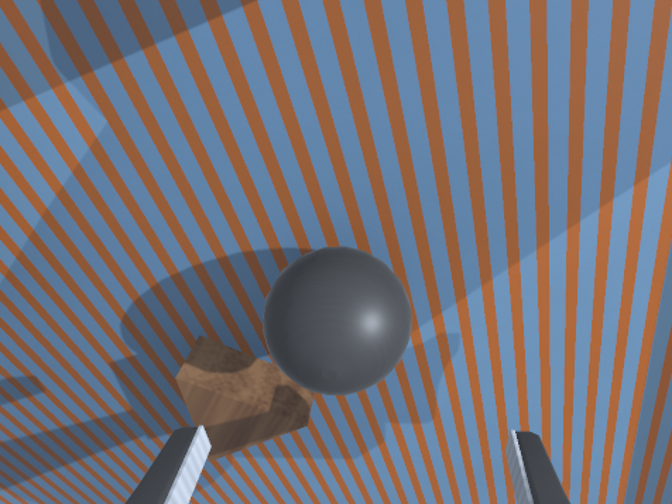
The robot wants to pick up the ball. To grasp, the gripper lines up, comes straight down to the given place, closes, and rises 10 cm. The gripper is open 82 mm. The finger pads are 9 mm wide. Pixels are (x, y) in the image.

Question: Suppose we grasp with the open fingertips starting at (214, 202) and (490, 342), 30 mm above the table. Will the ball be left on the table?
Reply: Yes.
